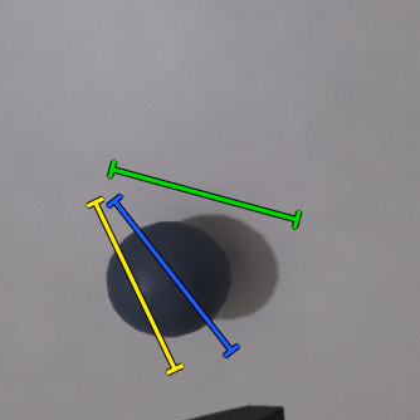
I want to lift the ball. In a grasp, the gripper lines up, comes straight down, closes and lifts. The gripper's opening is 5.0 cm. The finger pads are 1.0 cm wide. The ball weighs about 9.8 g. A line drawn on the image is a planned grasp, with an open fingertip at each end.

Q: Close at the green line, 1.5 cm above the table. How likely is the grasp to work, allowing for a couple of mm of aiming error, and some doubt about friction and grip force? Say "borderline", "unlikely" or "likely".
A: unlikely
